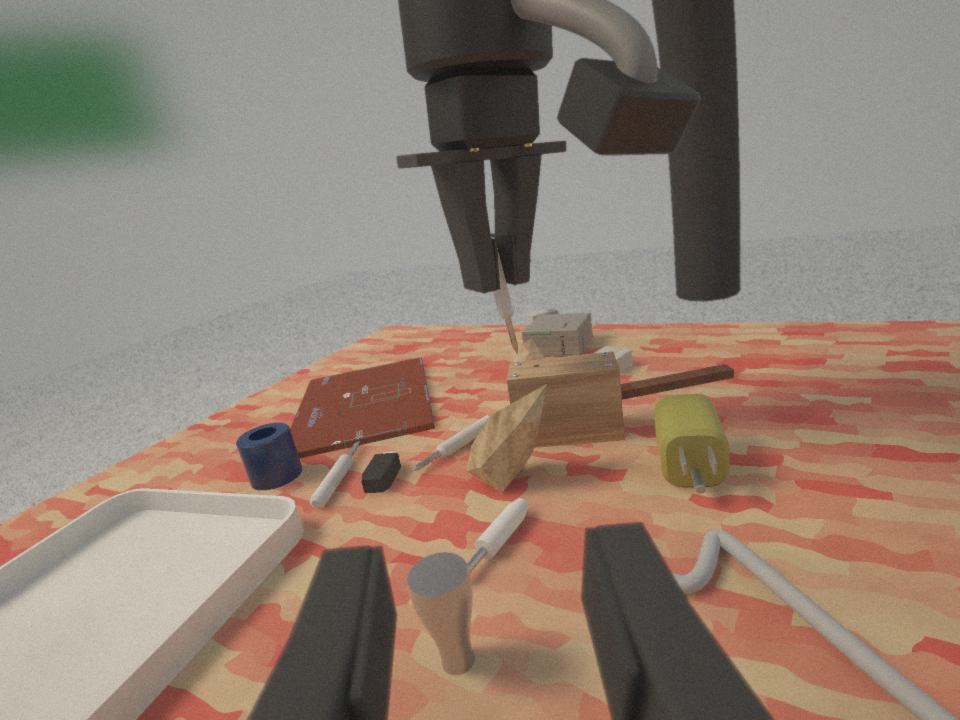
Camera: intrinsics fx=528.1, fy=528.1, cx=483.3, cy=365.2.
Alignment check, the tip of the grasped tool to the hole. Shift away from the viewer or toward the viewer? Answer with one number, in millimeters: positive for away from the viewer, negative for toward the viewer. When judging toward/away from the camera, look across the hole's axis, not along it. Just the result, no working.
2.5
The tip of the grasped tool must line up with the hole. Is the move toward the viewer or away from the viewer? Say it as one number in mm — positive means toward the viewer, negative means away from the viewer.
-2.5
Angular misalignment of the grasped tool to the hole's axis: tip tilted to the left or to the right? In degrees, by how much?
6° right
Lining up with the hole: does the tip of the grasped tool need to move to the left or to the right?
Right
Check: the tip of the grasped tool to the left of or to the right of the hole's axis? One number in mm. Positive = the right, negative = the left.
-10.8
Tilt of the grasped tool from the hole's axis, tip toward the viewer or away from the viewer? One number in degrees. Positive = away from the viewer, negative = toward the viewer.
-3
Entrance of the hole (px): (537, 365)
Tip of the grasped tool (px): (517, 354)
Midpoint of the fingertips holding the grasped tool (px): (497, 284)
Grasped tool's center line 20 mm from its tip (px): (509, 323)
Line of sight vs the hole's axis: 69°
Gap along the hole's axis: 9.9 mm
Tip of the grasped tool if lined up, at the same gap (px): (534, 350)
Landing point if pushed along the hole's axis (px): (519, 369)
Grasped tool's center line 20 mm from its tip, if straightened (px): (512, 322)
